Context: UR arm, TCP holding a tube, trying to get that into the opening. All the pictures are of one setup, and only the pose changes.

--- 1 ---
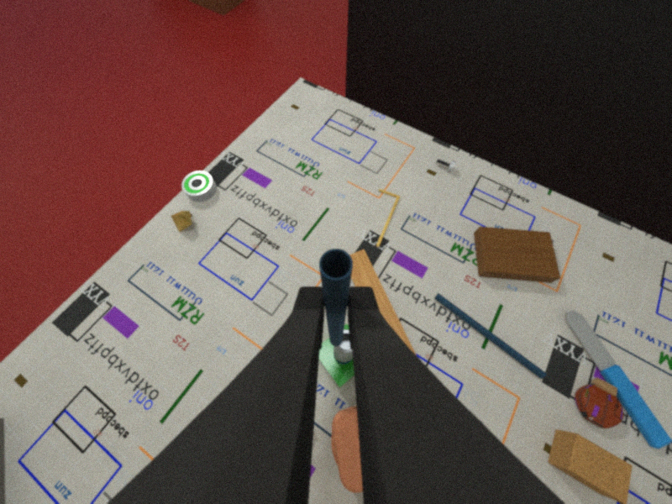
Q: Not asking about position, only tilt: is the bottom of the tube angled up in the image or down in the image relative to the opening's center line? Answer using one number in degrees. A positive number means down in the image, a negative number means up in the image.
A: 0
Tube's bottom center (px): (336, 339)
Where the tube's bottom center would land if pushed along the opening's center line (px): (336, 344)
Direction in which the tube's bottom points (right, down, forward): [0.00, 0.41, 0.91]

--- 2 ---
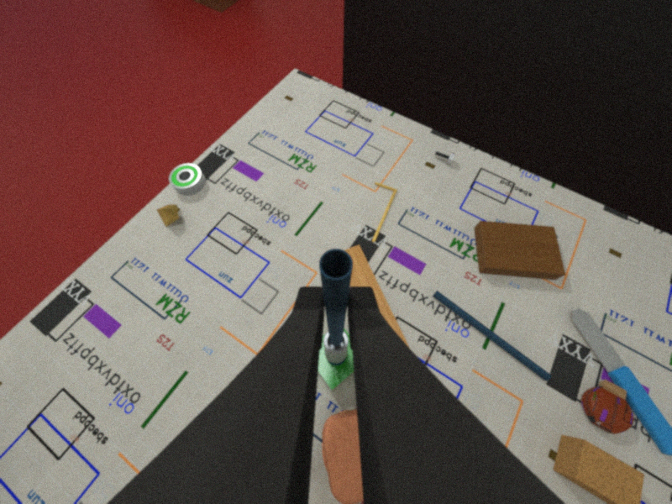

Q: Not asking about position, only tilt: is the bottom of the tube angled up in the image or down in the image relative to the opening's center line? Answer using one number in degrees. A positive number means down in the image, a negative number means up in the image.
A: 0
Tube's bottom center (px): (336, 339)
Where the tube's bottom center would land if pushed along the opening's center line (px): (336, 340)
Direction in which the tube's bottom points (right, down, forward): [0.00, 0.41, 0.91]

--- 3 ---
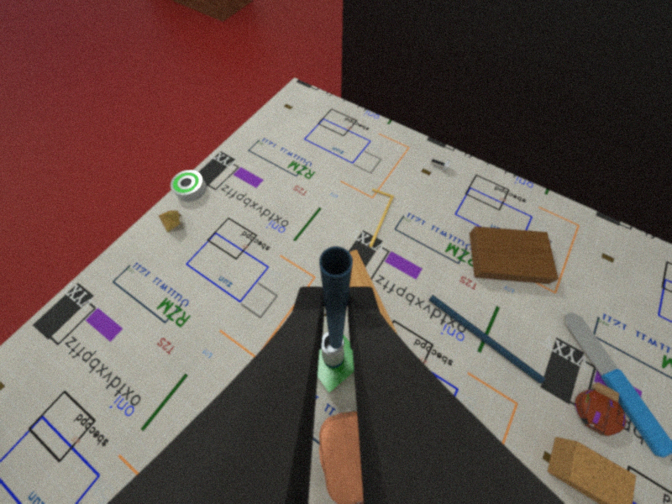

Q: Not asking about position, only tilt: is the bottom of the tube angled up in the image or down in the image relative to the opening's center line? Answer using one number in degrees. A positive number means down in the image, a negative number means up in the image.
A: 0
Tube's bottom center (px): (335, 342)
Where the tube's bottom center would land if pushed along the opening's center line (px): (335, 344)
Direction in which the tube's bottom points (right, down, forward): [0.00, 0.43, 0.90]

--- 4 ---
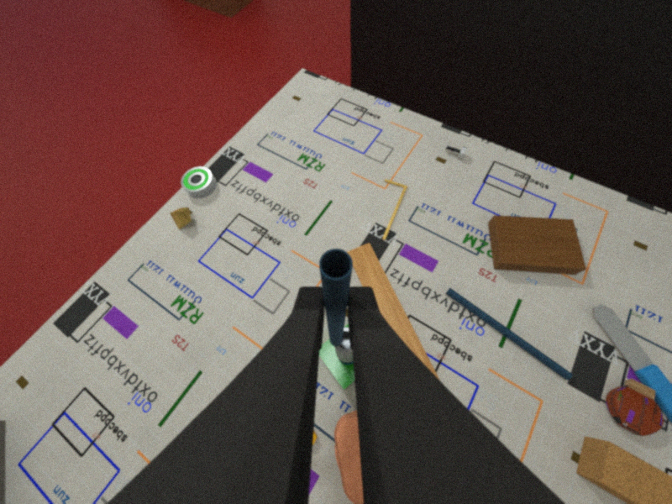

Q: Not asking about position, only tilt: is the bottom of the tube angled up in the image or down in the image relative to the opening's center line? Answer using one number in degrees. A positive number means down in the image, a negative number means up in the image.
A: 0
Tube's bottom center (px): (336, 339)
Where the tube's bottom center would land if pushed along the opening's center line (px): (336, 340)
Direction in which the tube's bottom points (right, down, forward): [0.00, 0.41, 0.91]

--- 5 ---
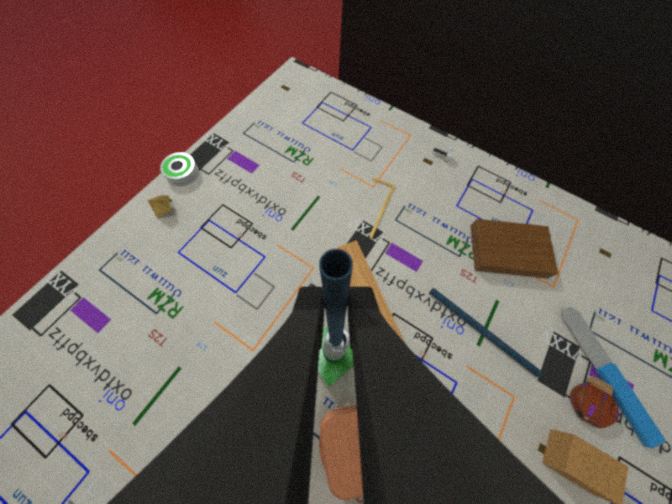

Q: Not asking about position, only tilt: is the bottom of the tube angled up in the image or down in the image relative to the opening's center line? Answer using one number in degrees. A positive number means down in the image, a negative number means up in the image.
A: +1
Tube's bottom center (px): (336, 339)
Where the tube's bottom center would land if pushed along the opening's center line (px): (335, 340)
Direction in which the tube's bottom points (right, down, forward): [0.00, 0.41, 0.91]

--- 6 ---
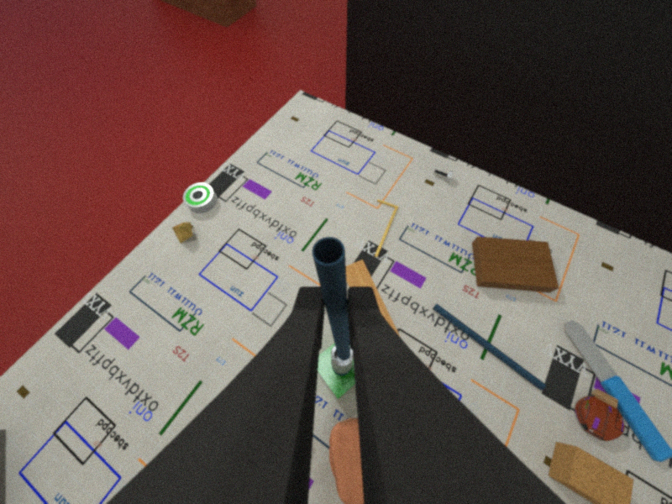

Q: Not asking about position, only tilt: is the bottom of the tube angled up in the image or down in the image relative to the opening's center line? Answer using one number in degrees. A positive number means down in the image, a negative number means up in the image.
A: +4
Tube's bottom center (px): (343, 353)
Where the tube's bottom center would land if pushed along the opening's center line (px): (343, 358)
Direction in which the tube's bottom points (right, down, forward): [0.05, 0.49, 0.87]
